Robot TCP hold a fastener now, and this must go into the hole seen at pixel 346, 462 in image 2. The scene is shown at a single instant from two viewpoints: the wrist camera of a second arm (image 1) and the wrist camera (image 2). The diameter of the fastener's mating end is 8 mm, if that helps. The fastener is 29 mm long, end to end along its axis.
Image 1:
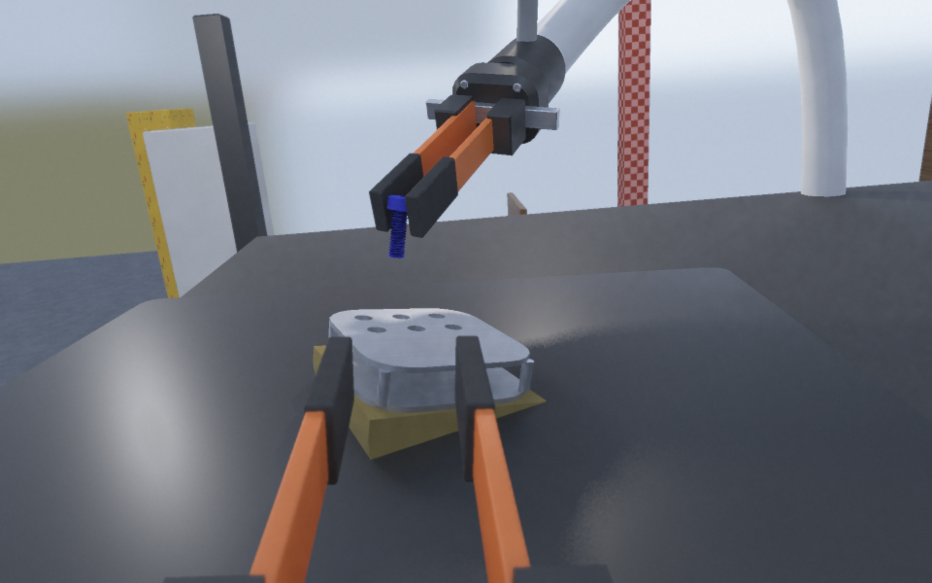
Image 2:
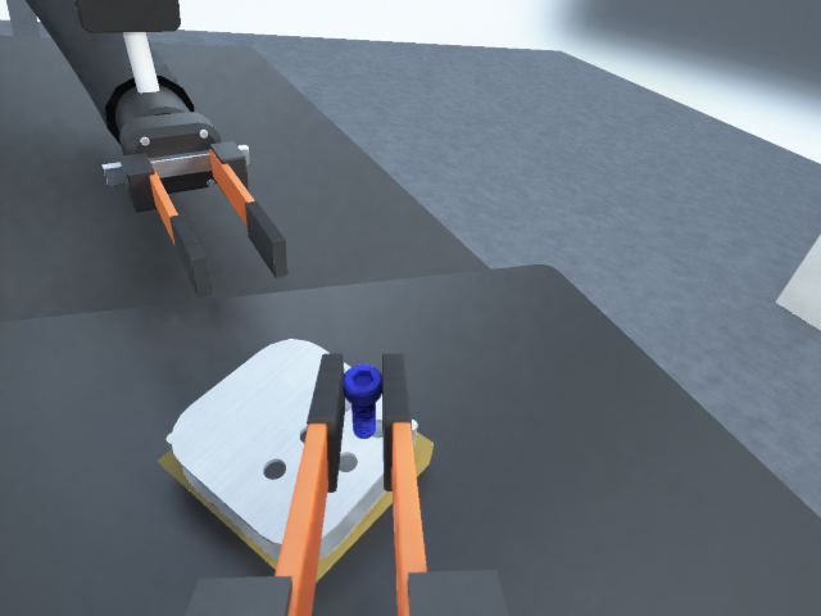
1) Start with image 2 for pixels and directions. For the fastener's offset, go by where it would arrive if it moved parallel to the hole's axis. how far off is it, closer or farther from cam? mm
closer, 4.1 mm
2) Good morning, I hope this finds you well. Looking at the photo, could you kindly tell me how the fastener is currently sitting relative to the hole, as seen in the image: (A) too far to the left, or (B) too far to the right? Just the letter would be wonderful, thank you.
B
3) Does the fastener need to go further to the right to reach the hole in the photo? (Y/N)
N
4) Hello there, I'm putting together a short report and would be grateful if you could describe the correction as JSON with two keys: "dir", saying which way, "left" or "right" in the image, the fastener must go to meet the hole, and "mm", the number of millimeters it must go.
{"dir": "left", "mm": 7.1}
